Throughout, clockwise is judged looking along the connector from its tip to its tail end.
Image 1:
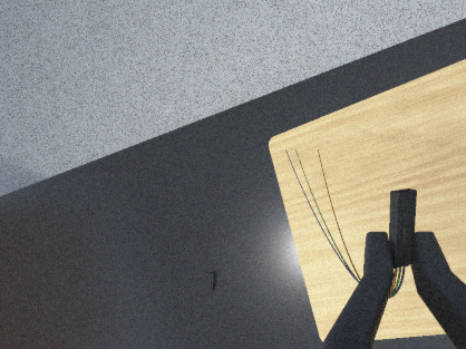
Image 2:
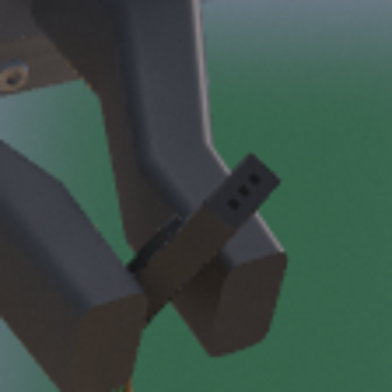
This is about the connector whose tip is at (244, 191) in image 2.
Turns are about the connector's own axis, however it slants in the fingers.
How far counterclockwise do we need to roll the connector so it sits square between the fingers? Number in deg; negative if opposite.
-29
